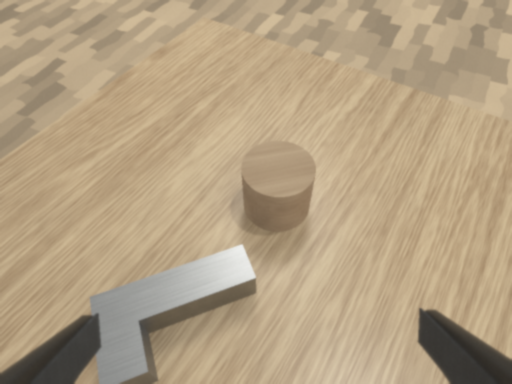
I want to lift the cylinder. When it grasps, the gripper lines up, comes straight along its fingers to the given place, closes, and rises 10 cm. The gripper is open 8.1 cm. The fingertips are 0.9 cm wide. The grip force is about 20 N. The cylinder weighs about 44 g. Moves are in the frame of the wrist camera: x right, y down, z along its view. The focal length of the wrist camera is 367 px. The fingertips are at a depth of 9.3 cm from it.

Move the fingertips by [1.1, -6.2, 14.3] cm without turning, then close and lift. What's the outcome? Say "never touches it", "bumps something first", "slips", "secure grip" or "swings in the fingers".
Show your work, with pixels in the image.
Open fingertips: [212, 150] and [337, 148]
Their height above the table: 4.7 cm
Way in: clear.
Between the pads: nothing. They close 0.5 cm short of it.
Answer: never touches it

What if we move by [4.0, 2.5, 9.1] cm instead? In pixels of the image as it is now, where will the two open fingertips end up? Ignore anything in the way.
[256, 312] and [417, 309]
